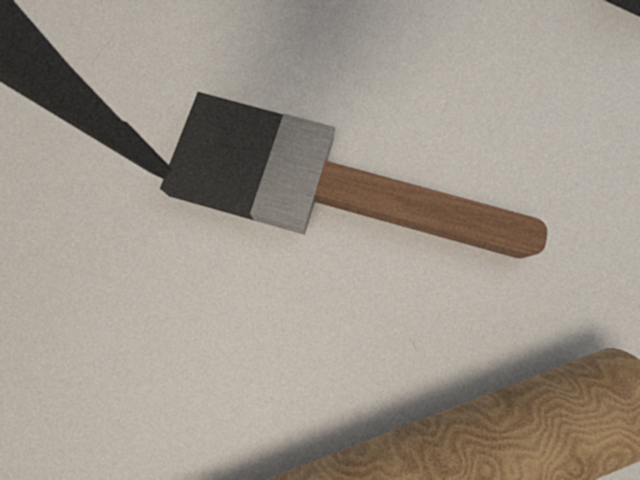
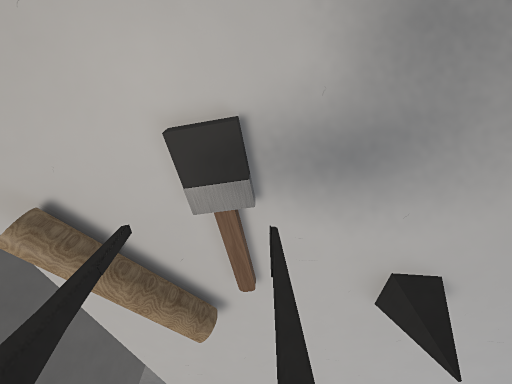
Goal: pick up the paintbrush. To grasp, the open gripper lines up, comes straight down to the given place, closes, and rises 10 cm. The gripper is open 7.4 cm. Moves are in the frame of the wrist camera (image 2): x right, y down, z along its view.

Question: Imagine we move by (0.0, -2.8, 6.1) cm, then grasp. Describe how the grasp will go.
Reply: It's held firmly, and lifts cleanly.
